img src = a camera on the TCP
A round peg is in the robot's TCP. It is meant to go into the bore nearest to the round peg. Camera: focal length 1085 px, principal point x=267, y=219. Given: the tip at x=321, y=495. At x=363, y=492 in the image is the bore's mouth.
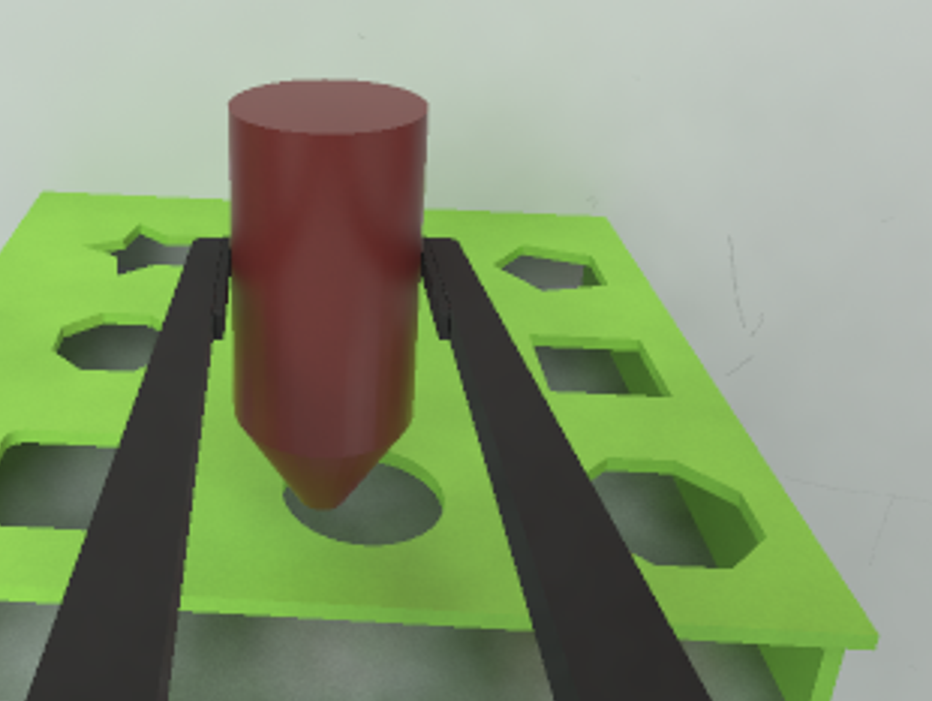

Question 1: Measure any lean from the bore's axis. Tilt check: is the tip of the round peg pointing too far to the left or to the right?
right
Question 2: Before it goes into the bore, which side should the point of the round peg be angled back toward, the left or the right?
It should be angled back toward the left.
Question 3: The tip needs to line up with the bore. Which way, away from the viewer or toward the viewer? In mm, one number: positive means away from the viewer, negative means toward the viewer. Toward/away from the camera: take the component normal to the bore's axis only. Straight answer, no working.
12
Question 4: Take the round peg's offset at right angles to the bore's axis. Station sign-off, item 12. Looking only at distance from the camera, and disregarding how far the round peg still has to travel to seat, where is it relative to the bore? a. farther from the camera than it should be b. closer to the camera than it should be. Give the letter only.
b
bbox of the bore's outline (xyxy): [282, 446, 444, 545]
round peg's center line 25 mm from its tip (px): x=324, y=357
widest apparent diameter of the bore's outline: 163 px
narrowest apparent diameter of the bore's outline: 97 px
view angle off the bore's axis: 54°
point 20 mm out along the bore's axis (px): x=370, y=391
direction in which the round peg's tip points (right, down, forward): [0.01, 0.93, 0.37]
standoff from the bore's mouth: 8 mm
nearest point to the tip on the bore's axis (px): x=365, y=455
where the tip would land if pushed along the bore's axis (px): x=319, y=534
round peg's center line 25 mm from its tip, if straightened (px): x=329, y=358
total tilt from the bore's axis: 2°
